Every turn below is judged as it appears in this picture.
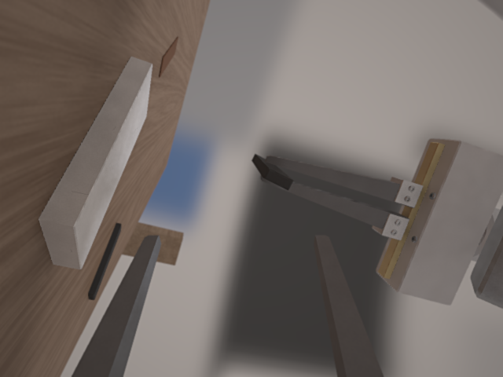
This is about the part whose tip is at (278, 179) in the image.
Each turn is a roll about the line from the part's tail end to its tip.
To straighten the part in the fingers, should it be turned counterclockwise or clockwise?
Counterclockwise
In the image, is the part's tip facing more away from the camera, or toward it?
Toward
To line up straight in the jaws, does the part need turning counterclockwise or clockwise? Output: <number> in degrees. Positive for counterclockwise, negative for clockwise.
10
